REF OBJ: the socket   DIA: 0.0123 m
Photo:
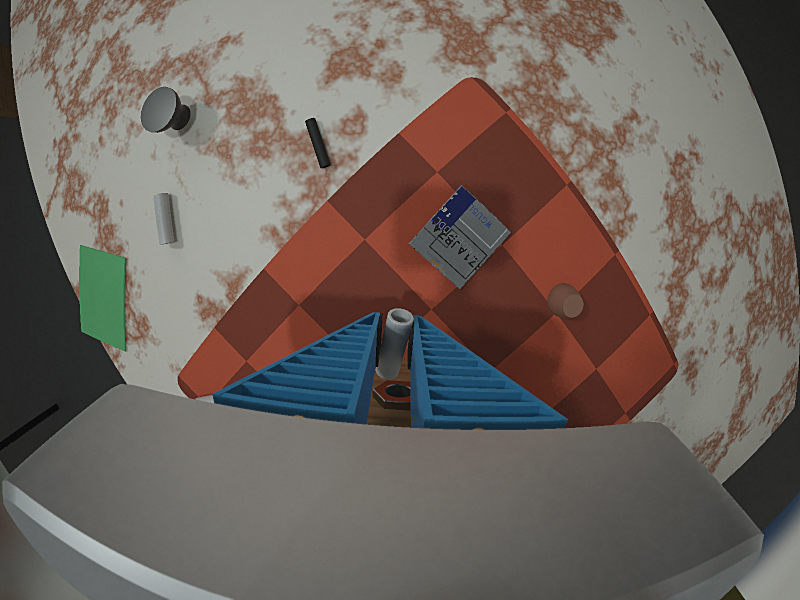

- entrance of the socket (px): (398, 390)
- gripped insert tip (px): (387, 370)
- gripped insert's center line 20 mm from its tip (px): (395, 337)
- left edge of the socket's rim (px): (385, 389)
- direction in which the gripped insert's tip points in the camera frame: [-0.19, 0.80, 0.57]
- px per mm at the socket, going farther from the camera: 1.0
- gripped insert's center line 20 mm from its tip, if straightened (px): (389, 328)
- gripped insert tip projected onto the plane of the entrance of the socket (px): (385, 390)

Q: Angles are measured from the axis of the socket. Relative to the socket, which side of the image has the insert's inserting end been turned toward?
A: Left

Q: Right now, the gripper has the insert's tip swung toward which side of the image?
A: Left

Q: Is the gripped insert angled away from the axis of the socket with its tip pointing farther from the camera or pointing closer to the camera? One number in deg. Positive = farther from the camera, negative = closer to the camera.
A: 21.5

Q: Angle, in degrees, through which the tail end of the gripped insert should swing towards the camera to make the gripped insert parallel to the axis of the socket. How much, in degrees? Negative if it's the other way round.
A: -21.5
